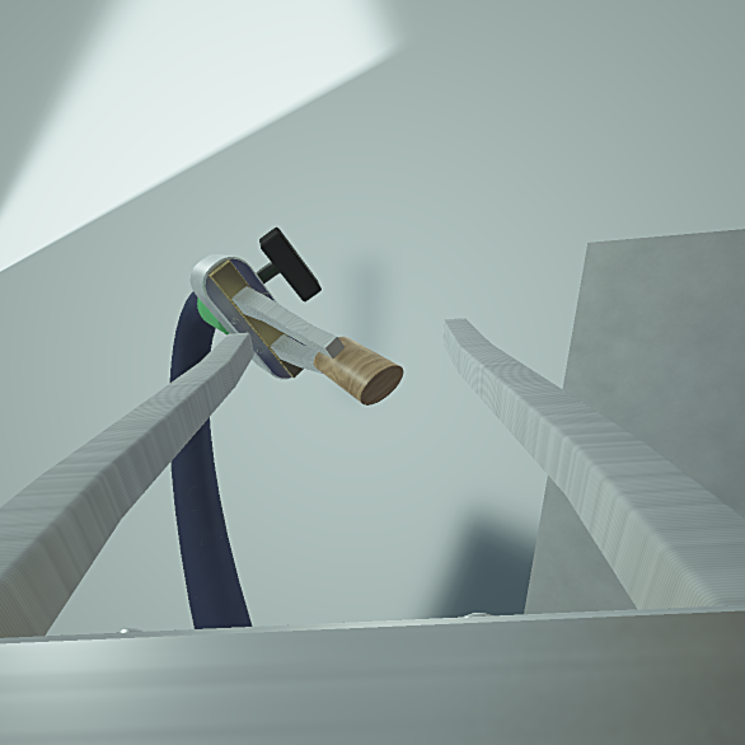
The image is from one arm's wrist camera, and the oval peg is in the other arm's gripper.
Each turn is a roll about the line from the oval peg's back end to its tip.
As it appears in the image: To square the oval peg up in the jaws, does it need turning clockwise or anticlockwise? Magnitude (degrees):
Anticlockwise, 5 deg
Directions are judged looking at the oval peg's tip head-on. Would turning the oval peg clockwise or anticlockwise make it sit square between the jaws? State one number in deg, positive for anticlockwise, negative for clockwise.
5
